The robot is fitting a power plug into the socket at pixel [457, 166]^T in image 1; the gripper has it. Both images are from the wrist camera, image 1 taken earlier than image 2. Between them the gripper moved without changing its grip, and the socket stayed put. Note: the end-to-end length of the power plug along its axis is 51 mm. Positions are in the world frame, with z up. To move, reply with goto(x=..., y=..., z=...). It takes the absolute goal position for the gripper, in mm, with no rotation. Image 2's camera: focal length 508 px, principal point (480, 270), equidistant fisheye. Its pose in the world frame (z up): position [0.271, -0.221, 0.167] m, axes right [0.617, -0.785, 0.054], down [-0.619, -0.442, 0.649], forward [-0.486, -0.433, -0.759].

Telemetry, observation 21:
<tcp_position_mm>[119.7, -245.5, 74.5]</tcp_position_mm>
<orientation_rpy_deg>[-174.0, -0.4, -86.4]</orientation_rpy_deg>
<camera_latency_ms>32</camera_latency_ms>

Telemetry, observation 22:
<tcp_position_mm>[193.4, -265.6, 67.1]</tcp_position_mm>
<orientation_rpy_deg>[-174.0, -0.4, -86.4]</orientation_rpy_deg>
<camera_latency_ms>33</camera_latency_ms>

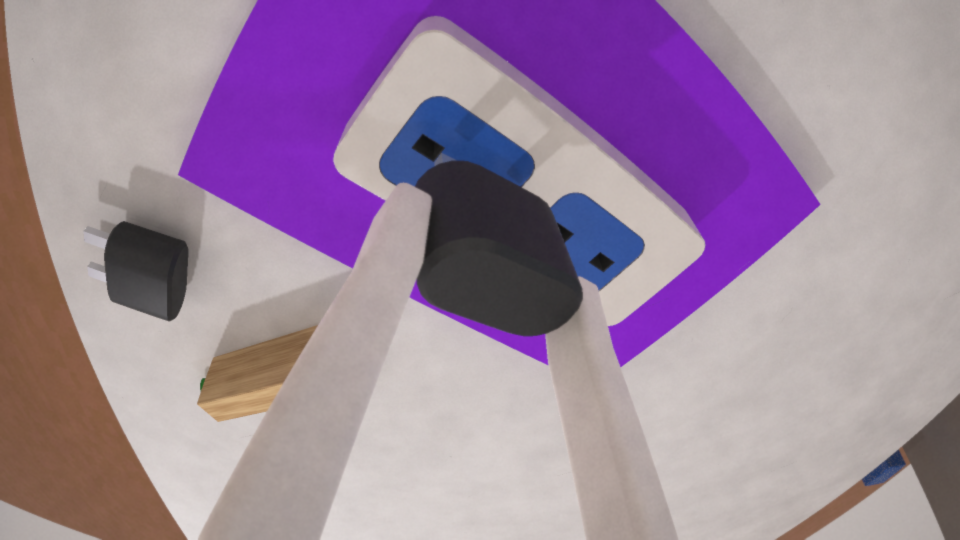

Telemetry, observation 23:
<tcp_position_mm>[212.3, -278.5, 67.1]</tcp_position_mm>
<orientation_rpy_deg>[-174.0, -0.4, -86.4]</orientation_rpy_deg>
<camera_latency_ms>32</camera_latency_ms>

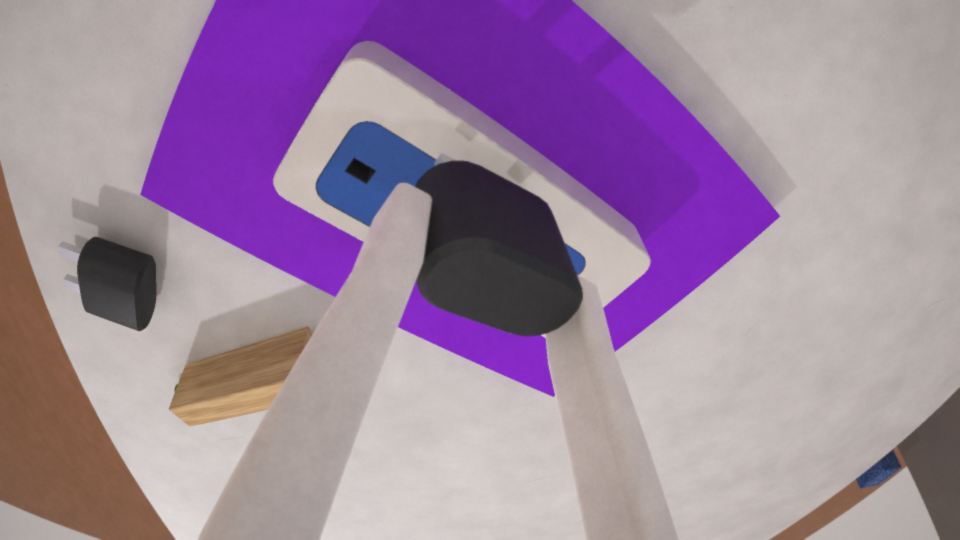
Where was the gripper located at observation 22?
[193.4, -265.6, 67.1]
